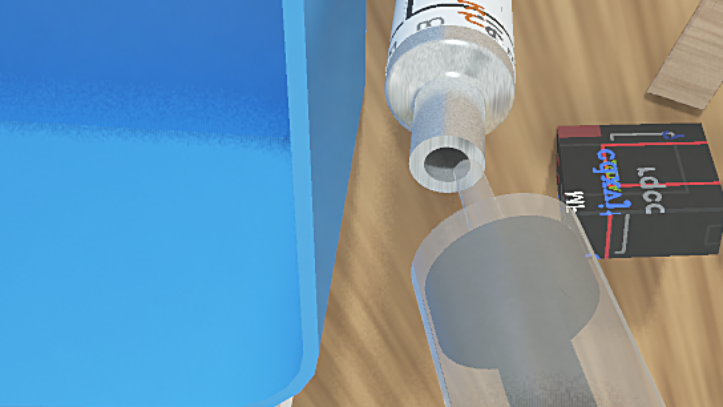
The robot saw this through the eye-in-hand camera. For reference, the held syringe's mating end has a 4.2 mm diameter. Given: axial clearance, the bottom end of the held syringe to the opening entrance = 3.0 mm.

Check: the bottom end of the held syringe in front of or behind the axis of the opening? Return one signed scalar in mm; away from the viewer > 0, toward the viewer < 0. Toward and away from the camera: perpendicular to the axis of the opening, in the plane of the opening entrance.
-2.0
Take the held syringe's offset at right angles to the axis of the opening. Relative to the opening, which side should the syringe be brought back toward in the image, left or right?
Left
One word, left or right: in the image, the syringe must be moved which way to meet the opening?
left
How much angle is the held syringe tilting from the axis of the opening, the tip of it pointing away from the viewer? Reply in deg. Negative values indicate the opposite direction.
-2.7
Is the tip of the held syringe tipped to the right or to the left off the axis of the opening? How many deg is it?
left, 14.9°
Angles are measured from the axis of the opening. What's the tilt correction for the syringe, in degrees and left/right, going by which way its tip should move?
14.9° right
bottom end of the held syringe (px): (467, 169)
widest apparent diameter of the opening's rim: 46 px
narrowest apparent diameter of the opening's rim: 35 px
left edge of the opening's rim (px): (423, 164)
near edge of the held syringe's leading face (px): (467, 159)
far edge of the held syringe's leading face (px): (466, 179)
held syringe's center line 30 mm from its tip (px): (545, 384)
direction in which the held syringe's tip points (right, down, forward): [-0.33, -0.64, 0.69]
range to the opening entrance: 10.9 cm
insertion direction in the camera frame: [-0.08, -0.62, 0.78]
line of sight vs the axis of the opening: 41.0°
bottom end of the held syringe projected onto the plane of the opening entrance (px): (467, 153)
